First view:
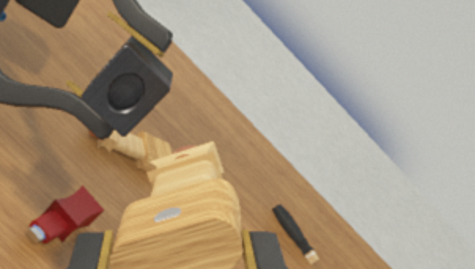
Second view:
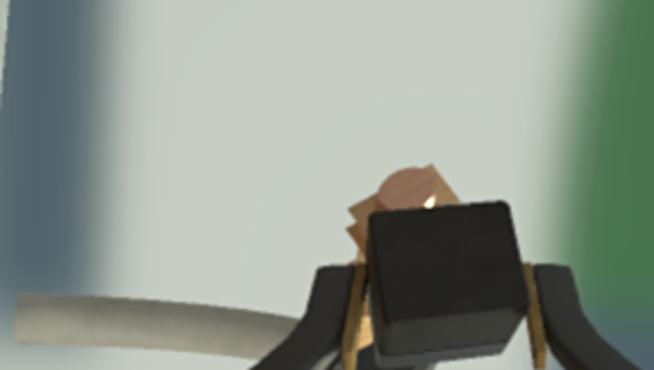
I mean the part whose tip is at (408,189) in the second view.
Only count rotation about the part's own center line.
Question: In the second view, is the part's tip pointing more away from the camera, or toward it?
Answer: toward
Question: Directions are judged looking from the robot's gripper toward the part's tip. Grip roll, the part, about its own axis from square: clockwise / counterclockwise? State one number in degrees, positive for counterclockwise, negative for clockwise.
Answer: +19
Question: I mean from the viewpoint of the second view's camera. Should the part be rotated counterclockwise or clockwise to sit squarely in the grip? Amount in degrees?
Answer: counterclockwise, 19 degrees
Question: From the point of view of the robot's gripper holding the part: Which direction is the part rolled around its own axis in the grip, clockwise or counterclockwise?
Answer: counterclockwise
